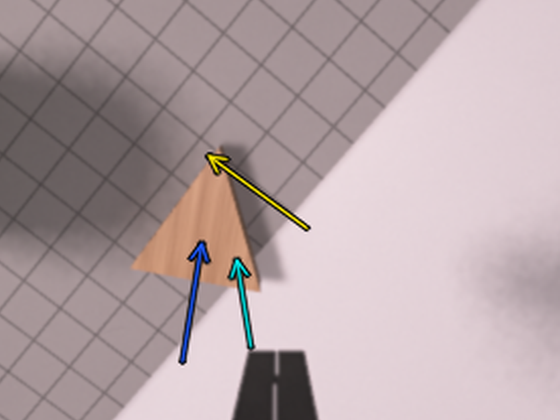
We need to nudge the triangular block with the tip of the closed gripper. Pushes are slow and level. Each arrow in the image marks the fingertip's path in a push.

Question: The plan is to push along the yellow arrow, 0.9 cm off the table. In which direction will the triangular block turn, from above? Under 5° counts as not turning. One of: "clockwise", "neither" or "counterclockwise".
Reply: counterclockwise

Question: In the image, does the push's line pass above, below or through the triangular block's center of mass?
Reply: Above it

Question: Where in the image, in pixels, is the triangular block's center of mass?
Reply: [204, 232]

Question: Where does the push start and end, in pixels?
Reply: From [307, 228] to [209, 156]
